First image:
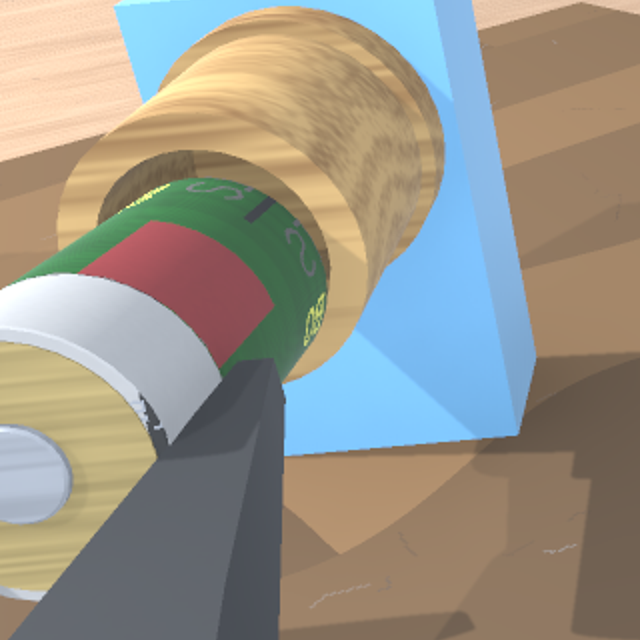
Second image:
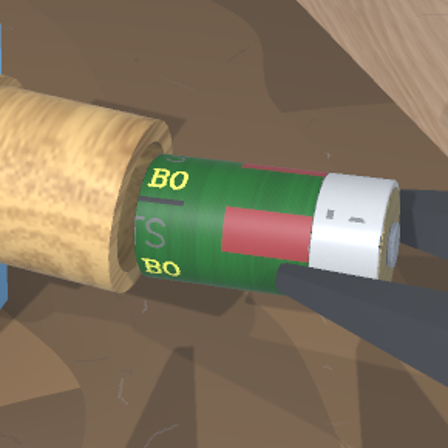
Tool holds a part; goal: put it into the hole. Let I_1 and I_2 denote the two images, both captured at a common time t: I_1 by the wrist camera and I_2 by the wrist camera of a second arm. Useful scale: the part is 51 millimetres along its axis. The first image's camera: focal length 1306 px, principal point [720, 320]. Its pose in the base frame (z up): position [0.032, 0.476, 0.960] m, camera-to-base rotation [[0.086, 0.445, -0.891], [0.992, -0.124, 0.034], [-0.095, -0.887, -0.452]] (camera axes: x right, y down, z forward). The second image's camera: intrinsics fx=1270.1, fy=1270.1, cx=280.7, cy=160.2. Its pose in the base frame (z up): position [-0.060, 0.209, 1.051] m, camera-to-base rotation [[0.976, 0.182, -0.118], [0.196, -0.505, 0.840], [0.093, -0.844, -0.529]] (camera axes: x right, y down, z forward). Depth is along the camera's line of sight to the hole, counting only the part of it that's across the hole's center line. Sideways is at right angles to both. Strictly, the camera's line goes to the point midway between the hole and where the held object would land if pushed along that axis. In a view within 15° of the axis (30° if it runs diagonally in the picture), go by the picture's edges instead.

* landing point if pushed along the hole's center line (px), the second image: [143, 212]
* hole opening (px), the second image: [142, 206]
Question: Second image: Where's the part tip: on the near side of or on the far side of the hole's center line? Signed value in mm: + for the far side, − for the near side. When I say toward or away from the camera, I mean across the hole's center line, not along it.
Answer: 2
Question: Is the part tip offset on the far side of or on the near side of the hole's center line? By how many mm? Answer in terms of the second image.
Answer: far side, 2 mm
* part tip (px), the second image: [154, 215]
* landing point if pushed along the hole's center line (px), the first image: [225, 273]
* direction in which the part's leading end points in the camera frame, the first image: [-0.02, -0.35, 0.94]
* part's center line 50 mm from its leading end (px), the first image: [19, 471]
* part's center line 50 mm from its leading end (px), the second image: [389, 244]
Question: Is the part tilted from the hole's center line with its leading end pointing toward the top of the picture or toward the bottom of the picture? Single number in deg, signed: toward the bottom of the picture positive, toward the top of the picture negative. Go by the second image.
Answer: 6
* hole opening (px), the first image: [214, 258]
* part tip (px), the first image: [219, 281]
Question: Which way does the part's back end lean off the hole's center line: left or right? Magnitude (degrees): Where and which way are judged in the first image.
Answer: left, 4 degrees
